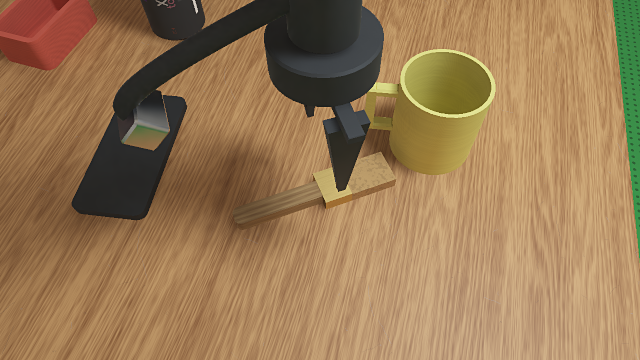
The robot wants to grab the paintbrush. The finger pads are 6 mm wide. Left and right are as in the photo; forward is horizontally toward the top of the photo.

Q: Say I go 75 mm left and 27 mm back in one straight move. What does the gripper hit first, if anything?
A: Nothing
